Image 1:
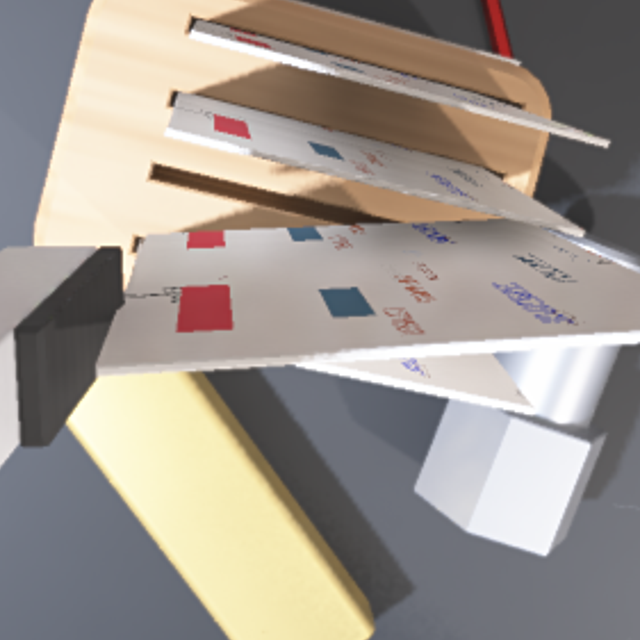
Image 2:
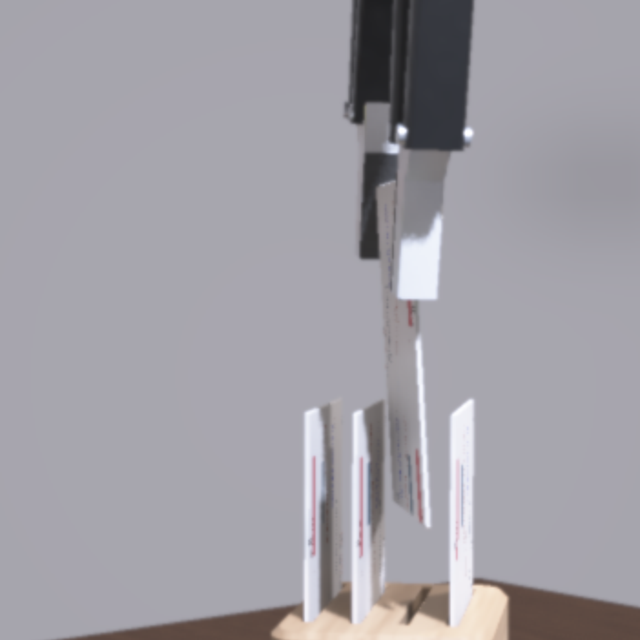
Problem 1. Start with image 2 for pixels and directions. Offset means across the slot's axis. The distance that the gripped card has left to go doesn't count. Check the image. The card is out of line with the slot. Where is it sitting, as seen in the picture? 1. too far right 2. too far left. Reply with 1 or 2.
2
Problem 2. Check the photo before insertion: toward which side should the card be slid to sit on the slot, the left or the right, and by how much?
The right, 1.4 mm
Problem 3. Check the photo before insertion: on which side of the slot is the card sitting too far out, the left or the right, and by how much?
The left, 1.4 mm
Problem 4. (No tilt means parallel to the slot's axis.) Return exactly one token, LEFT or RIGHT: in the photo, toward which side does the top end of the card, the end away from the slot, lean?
LEFT
